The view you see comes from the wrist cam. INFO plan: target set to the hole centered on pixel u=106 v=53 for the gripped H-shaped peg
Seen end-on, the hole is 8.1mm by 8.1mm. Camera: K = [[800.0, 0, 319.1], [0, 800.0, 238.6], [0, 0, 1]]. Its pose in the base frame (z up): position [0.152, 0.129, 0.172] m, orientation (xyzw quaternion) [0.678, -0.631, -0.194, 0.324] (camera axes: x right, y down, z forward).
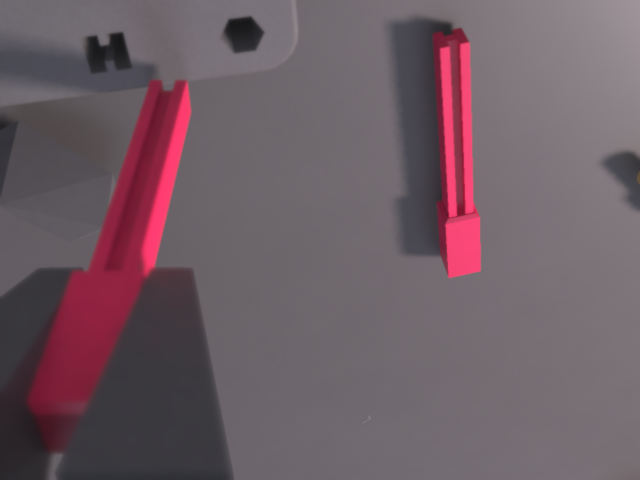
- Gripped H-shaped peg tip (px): (171, 96)
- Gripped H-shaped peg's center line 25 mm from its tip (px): (150, 168)
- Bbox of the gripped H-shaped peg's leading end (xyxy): [151, 80, 190, 111]
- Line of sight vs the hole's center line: 31°
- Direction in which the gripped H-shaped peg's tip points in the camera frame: [0.00, -0.65, 0.76]
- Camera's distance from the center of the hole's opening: 16.5 cm
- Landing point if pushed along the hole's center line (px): (170, 86)
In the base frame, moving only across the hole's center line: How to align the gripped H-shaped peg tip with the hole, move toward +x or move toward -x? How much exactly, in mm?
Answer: 7.0 mm +x
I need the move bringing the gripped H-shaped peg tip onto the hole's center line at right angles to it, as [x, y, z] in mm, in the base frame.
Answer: [7.0, 12.2, 0.0]
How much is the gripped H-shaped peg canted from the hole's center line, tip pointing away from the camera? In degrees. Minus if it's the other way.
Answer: 2
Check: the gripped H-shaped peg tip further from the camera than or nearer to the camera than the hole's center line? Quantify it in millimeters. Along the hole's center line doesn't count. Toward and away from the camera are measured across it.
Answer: 6.5 mm further
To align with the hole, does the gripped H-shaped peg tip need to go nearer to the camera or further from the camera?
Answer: Nearer
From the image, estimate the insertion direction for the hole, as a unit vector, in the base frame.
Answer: [0.00, 0.00, -1.00]
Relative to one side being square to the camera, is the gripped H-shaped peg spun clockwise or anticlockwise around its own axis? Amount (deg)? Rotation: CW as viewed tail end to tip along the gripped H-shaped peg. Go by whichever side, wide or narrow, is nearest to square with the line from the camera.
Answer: 20° anticlockwise
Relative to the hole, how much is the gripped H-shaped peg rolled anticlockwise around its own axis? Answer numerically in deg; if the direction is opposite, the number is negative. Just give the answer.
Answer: -4
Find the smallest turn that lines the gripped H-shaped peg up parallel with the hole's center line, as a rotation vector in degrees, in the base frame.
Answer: [9, -2, 0]
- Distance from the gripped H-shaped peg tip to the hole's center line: 14.1 mm
